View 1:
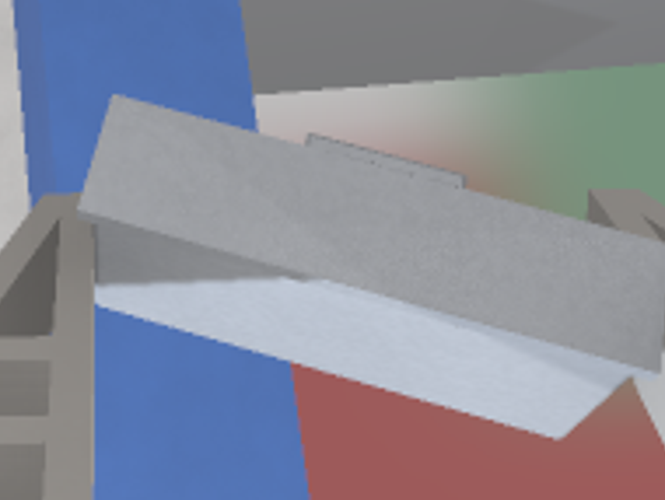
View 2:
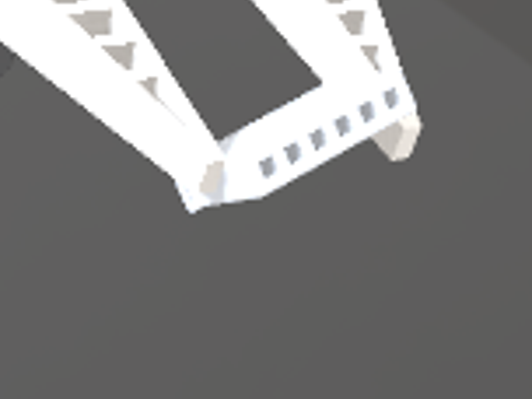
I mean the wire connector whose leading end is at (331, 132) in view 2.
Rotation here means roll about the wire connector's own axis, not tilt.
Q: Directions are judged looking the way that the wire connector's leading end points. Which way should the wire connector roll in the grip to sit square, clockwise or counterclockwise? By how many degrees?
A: 16 deg counterclockwise
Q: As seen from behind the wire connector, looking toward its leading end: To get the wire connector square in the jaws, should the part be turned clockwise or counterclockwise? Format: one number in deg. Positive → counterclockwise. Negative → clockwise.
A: 16
